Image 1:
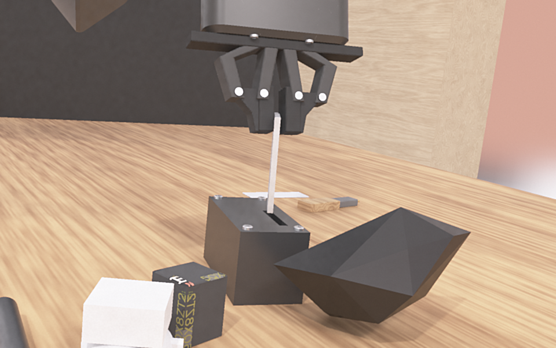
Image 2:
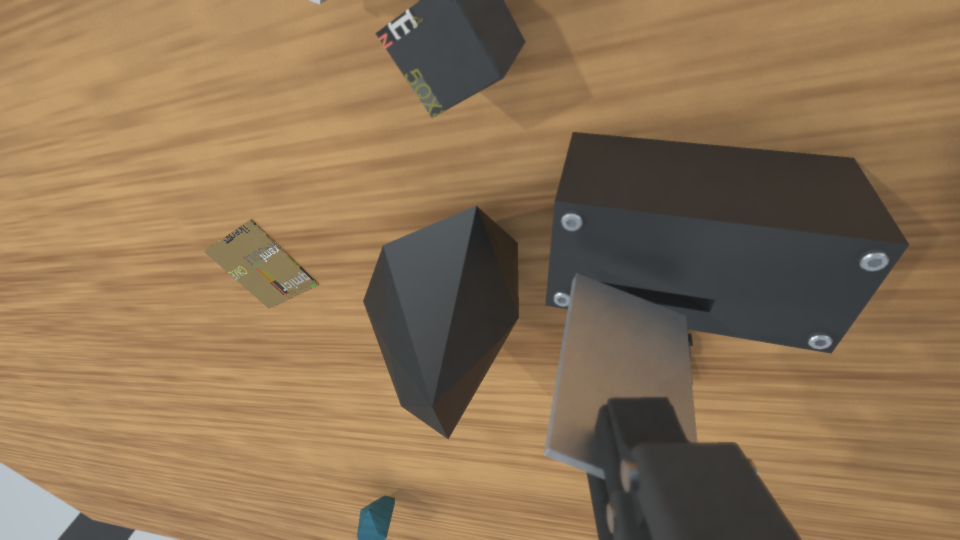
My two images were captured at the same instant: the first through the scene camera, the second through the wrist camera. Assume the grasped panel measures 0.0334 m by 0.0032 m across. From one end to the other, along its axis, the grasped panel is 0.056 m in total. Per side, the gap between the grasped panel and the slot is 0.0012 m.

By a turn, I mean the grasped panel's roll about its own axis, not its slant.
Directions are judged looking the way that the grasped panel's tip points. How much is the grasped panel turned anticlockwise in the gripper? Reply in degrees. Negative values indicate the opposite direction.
-16.9

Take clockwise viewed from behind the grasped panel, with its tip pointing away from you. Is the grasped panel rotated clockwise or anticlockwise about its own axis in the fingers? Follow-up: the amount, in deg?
Clockwise, 16.9°

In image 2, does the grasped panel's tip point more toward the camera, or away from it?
Away

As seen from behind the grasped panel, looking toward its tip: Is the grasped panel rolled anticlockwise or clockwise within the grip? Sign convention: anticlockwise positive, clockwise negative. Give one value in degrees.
-16.9
